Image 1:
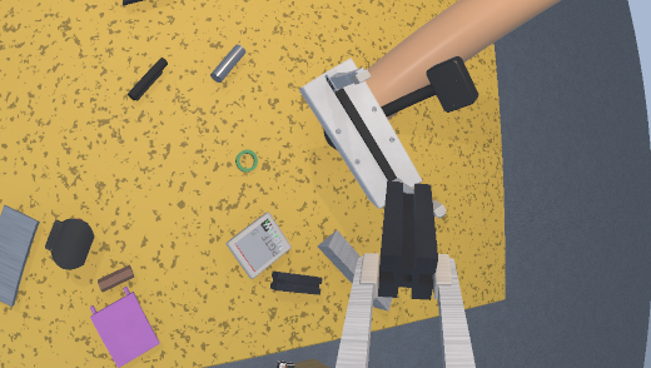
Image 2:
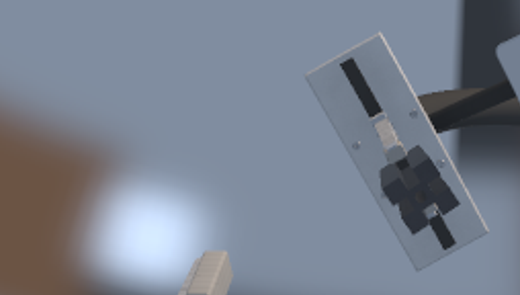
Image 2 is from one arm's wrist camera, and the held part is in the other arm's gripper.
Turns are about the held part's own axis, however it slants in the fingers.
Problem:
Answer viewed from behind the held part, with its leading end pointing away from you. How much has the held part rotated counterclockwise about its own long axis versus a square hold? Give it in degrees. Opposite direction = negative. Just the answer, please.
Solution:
-4.6
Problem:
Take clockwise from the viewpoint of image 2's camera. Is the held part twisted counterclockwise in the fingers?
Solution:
Yes
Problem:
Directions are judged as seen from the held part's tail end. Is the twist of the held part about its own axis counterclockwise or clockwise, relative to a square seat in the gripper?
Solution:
Clockwise
